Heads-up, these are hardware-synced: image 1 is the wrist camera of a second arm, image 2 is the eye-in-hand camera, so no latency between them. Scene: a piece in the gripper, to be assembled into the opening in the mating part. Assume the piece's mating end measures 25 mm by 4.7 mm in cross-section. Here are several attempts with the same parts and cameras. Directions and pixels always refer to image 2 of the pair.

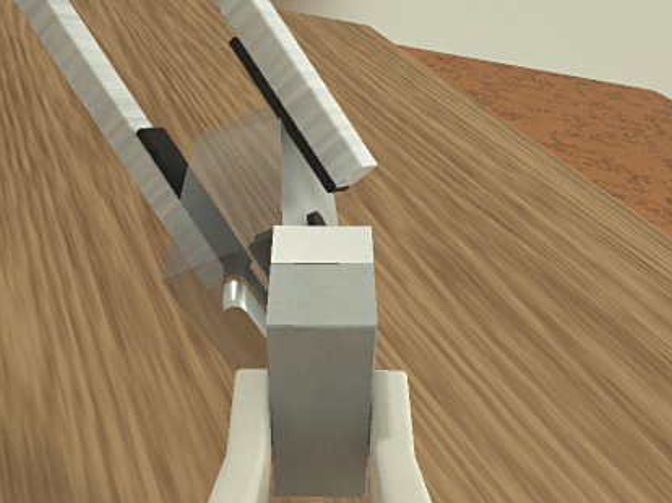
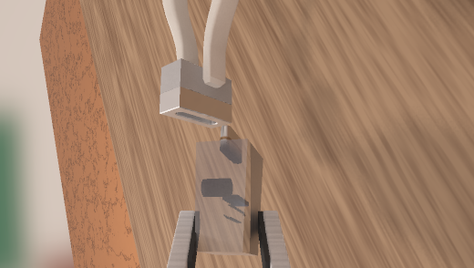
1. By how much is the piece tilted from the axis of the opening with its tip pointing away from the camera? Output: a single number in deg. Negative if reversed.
+5
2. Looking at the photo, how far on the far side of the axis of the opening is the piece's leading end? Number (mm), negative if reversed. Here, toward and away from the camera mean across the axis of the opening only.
+2.1
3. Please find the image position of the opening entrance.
(197, 118)
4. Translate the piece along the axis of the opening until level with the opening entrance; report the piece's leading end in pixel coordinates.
(232, 120)

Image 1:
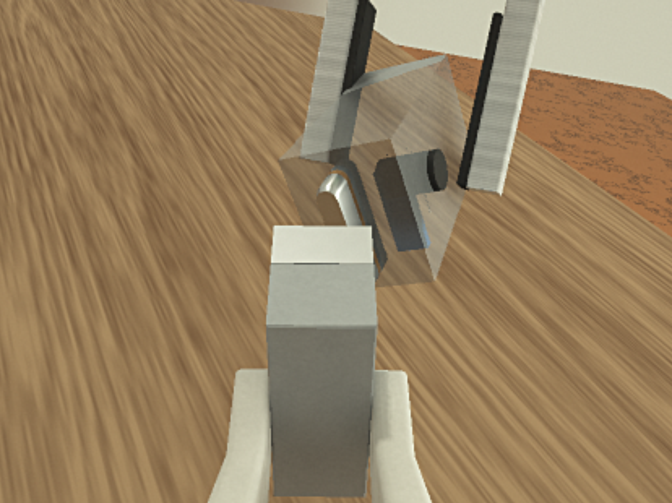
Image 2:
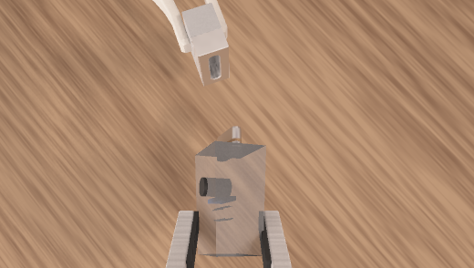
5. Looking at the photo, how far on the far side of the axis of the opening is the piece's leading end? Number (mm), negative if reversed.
+6.9
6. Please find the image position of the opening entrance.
(215, 68)
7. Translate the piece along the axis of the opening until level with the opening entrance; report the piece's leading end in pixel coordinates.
(208, 77)

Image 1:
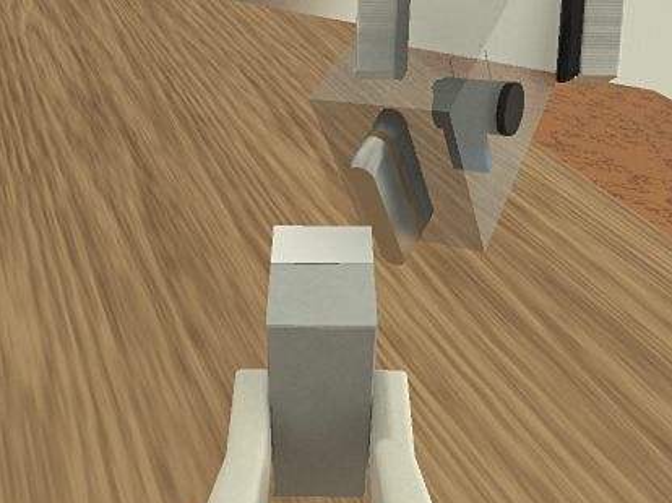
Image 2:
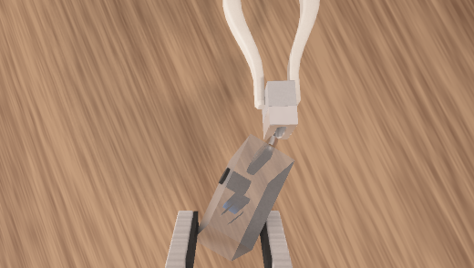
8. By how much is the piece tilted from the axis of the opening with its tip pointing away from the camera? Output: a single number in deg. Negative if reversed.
+26
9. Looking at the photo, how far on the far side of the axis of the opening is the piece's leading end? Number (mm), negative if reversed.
-12.9
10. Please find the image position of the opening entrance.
(279, 132)
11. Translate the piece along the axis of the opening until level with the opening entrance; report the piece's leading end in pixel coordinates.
(265, 127)

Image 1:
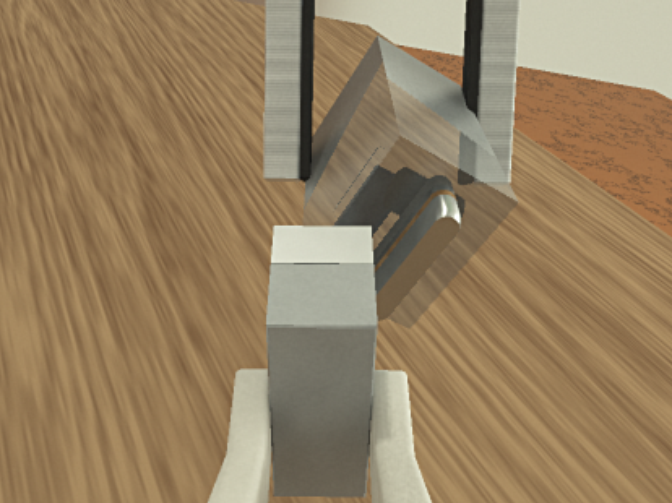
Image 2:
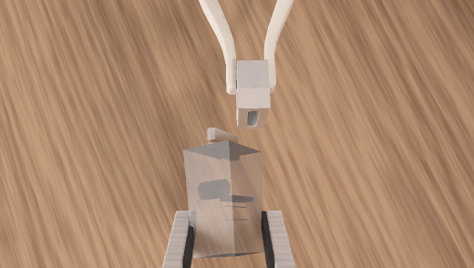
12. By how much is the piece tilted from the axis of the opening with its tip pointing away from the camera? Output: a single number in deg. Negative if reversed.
0
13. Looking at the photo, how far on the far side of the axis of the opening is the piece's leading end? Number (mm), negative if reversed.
-4.0
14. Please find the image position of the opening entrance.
(252, 119)
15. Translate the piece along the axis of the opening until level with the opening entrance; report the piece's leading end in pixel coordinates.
(222, 118)

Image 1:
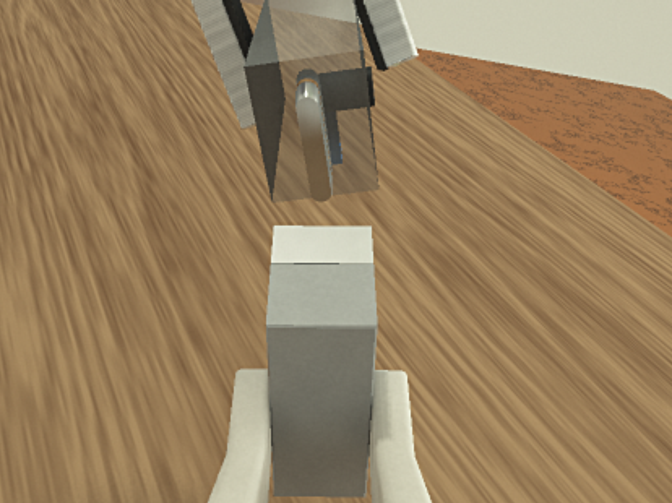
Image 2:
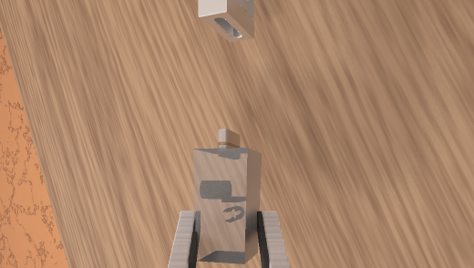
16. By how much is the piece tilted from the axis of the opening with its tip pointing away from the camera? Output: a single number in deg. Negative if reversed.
0
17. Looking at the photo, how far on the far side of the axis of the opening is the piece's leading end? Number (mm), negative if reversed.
-2.0
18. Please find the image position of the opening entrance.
(228, 28)
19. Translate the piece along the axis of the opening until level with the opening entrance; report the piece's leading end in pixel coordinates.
(230, 26)
